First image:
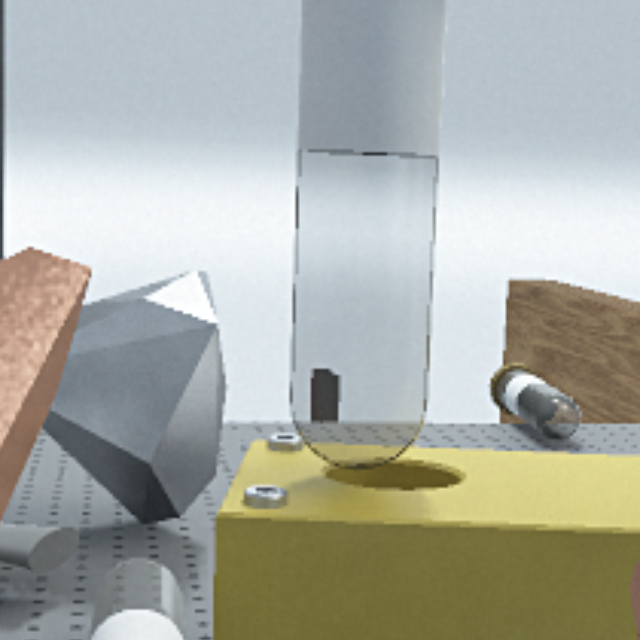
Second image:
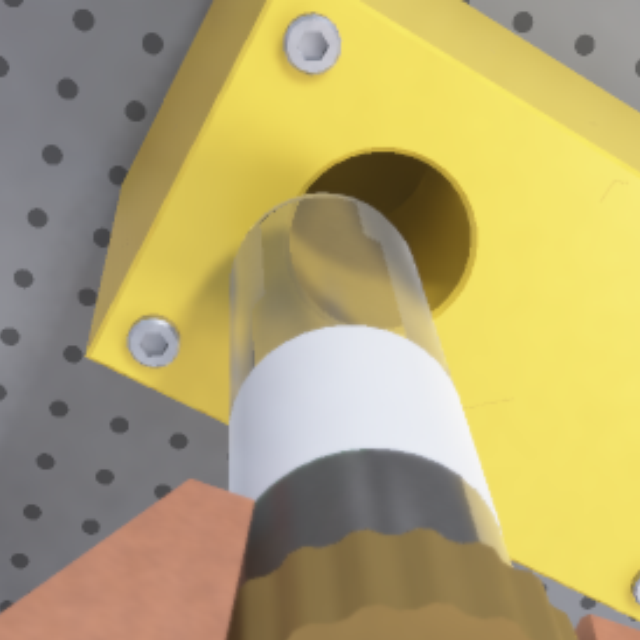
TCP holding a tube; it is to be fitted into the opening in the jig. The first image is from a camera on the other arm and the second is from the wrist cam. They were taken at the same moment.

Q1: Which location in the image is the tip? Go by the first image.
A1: (356, 467)
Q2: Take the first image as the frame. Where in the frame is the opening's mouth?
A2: (393, 473)
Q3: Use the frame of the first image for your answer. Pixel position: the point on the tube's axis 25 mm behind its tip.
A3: (363, 282)
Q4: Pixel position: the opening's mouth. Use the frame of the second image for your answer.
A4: (381, 245)
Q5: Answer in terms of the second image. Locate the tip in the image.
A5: (319, 259)
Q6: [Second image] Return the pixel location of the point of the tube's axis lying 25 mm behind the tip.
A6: (334, 354)
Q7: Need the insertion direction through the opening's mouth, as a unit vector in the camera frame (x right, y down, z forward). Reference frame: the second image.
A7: [-0.10, -0.53, 0.84]
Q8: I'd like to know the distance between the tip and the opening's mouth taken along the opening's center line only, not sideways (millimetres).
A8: 1.5
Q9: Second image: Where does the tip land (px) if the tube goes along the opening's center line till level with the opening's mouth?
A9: (318, 255)
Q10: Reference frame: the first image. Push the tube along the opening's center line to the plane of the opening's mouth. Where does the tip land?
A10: (355, 477)
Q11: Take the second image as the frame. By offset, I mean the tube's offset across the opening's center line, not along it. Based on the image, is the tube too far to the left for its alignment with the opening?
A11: Yes
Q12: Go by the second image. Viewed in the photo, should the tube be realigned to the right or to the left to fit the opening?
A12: Right
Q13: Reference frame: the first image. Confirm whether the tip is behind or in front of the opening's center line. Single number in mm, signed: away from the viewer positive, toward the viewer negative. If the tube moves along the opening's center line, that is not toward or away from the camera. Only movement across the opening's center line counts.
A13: -4.1
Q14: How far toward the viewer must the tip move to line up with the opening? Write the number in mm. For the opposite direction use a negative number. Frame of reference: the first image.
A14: -4.1
